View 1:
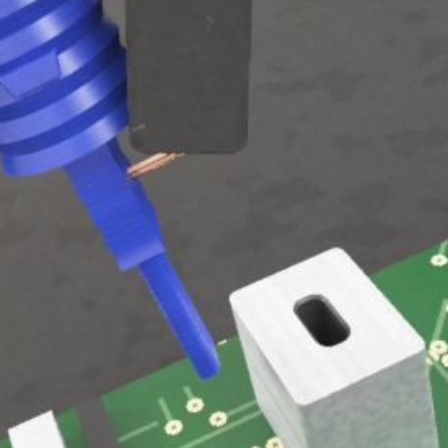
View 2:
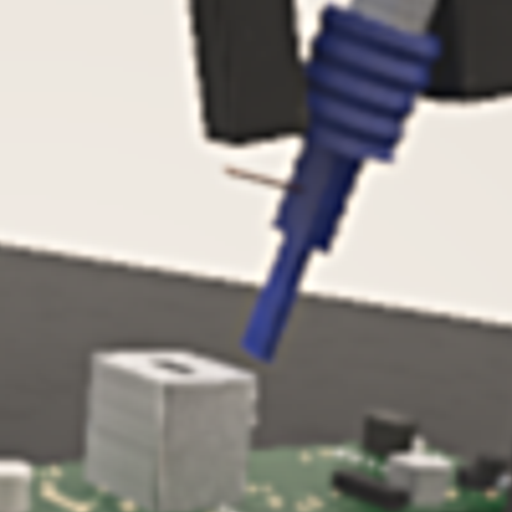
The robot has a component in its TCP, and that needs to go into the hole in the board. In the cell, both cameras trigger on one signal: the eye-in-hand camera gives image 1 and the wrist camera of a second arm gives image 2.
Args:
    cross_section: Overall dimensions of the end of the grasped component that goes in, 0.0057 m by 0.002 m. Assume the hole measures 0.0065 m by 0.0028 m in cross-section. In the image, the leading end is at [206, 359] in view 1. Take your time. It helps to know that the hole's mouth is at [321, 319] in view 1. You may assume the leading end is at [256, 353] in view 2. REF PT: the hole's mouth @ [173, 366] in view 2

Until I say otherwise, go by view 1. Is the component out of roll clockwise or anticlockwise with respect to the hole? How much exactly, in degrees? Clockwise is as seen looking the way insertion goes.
9° clockwise
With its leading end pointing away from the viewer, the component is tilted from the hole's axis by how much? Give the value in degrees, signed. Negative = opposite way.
-10
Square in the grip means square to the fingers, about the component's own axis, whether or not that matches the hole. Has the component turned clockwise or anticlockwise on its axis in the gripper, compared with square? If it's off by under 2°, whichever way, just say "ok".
anticlockwise
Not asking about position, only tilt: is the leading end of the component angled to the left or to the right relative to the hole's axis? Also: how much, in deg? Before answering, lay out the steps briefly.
Leading end at [206, 359]
30 mm back along its center line: [45, 71]
If it were straight, that would be at [120, 70]
The difference has a component of 79.8 px to the left
At about 13.15 px/mm, that's 79.8 / 13.15 = 6.1 mm
Its rear end leans asin(6.1 / 30) = 12° that way, so its leading end points to the right
Answer: 12° right
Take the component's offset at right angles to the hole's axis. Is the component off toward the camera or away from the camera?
toward the camera
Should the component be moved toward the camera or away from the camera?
away from the camera
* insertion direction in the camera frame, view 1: [0.22, 0.84, 0.49]
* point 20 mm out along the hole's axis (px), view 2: [190, 183]
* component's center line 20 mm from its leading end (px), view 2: [320, 185]
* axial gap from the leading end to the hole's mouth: 1.2 mm
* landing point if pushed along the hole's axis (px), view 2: [255, 363]
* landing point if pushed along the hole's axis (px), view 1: [209, 368]
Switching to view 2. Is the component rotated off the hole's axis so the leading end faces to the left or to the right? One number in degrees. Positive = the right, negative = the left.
-15
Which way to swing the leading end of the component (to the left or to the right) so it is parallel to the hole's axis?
right
